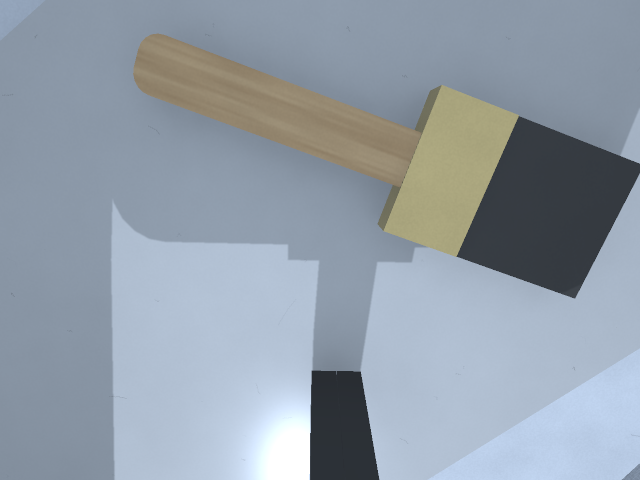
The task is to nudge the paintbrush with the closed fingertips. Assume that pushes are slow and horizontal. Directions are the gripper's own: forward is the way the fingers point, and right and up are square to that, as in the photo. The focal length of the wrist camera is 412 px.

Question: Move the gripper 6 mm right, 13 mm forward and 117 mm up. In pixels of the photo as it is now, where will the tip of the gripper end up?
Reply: (366, 47)

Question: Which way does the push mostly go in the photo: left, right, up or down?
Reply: up

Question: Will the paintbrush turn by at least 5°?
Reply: Yes.

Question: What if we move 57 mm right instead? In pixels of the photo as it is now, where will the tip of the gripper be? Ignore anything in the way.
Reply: (488, 396)

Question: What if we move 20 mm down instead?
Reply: (333, 437)

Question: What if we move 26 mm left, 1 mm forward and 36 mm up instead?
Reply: (262, 303)

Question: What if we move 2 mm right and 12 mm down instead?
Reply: (339, 419)
